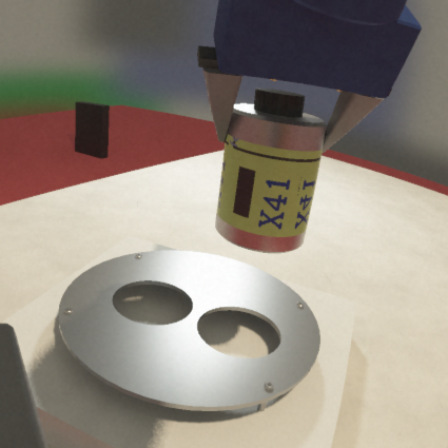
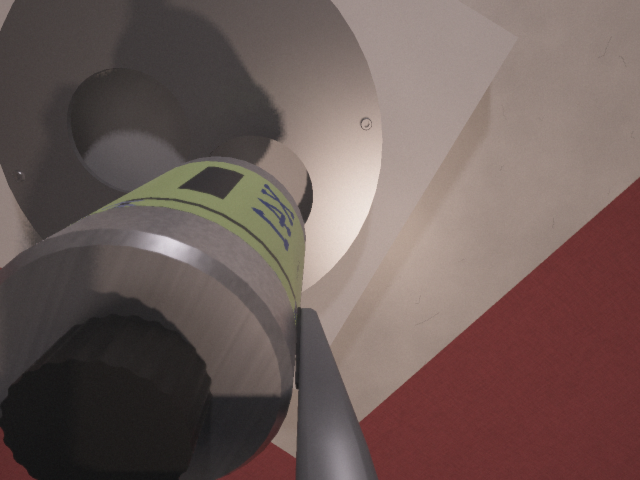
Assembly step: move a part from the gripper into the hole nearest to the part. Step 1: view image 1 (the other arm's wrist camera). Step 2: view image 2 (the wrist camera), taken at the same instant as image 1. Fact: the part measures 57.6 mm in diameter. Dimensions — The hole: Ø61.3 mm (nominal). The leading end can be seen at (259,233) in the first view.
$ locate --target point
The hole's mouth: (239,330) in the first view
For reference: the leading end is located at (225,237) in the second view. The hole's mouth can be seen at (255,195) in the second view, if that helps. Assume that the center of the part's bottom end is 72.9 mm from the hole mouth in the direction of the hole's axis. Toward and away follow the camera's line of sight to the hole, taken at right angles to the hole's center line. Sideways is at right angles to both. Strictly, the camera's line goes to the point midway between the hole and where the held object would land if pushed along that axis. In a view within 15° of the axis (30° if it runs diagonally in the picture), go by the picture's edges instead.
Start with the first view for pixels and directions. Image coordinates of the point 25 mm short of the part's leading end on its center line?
(265,196)
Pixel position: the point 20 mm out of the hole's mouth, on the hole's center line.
(244,306)
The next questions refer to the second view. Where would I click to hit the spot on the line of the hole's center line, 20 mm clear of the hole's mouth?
(248,205)
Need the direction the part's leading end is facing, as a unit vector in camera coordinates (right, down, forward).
[0.00, -0.35, 0.94]
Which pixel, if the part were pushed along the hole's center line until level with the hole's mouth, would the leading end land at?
(255,190)
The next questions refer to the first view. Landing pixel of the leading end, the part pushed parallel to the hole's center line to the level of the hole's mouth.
(239,328)
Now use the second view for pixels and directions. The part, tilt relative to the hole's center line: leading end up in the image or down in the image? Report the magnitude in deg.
1 degree up
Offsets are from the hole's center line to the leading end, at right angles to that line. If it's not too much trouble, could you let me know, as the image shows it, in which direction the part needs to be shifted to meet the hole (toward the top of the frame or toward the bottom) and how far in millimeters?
Toward the bottom of the frame, 2 mm
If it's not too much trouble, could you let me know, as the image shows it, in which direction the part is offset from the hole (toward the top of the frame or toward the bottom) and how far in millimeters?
Toward the top of the frame, 2 mm
